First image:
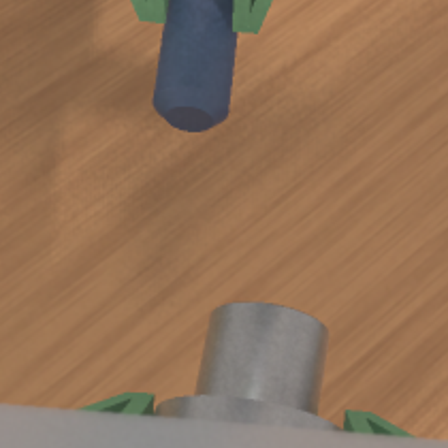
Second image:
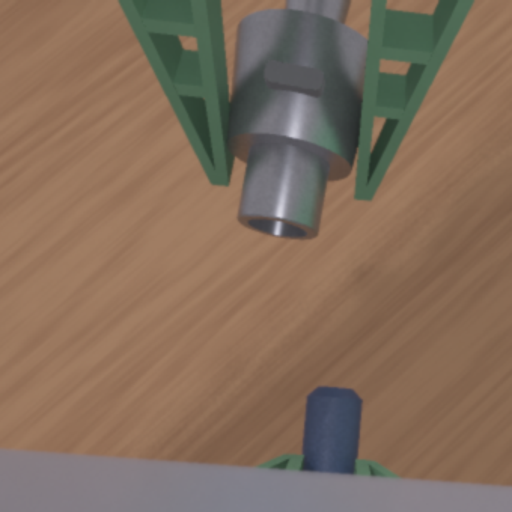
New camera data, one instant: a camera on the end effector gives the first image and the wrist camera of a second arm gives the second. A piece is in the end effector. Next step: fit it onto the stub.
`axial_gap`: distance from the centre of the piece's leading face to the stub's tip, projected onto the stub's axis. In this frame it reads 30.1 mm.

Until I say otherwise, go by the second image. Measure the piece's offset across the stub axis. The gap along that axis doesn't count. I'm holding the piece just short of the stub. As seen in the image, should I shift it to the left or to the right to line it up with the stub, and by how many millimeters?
To the right, 13.9 mm
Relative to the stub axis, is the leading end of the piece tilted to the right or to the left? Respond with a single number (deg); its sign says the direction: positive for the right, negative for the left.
-5
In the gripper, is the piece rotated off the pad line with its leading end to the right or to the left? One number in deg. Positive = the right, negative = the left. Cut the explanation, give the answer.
-5
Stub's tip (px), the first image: (189, 119)
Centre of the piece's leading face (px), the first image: (270, 325)
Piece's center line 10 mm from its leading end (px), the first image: (257, 397)
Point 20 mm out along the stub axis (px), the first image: (172, 247)
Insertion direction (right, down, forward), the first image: [0.06, -0.93, 0.37]
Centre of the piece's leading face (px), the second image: (277, 228)
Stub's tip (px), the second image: (335, 387)
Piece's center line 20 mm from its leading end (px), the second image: (295, 130)
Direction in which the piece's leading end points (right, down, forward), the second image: [-0.16, 0.98, -0.07]
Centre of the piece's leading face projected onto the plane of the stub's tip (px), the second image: (263, 381)
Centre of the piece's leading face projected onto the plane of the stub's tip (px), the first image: (287, 127)
